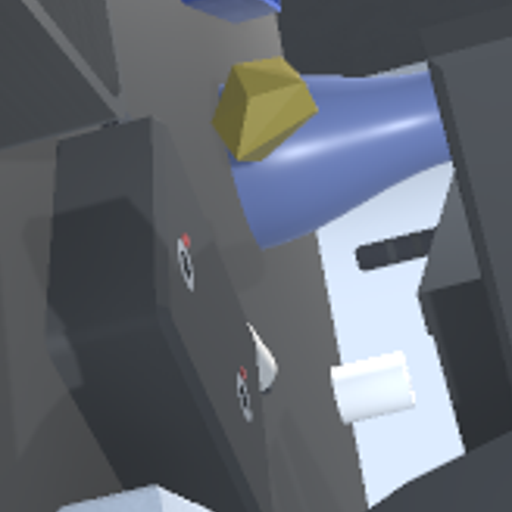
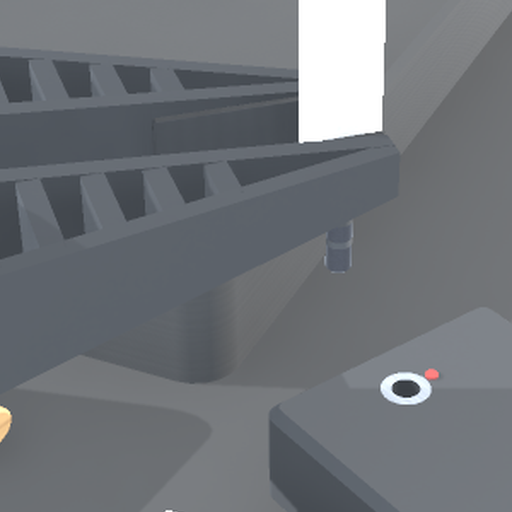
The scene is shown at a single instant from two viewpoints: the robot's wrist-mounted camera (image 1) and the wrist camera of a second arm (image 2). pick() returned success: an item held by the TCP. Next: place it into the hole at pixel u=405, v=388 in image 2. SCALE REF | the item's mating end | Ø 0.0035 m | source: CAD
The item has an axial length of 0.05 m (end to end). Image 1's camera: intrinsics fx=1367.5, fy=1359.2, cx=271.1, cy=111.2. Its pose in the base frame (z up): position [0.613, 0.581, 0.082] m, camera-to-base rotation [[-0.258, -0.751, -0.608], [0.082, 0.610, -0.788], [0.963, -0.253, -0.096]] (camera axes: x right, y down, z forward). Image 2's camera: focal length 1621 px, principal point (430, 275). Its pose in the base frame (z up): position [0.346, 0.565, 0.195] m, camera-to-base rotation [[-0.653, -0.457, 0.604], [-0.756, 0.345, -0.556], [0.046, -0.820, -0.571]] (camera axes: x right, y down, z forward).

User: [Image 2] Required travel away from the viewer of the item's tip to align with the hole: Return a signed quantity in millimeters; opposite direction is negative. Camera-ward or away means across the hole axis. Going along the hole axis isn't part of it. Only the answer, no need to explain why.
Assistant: 4
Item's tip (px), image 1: (357, 260)
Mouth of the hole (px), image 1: (185, 264)
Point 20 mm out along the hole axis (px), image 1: (323, 230)
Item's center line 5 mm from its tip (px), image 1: (394, 250)
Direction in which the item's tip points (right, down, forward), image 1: [-0.96, 0.25, 0.10]
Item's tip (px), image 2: (338, 268)
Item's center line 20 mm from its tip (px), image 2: (340, 139)
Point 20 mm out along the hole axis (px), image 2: (411, 276)
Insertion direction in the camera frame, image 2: [-0.05, 0.82, 0.57]
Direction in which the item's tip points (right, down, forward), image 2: [-0.05, 0.82, 0.57]
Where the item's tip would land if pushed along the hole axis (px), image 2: (336, 405)
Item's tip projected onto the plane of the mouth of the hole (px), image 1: (181, 303)
